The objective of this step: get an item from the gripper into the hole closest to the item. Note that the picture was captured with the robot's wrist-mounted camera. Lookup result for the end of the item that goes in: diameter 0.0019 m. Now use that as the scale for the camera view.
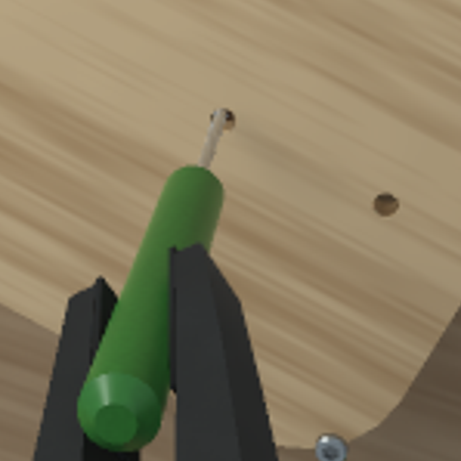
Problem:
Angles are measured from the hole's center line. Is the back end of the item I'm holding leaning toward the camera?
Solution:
Yes.

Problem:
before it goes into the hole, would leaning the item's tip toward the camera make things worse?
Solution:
no

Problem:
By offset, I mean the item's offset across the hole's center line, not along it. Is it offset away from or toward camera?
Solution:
Toward
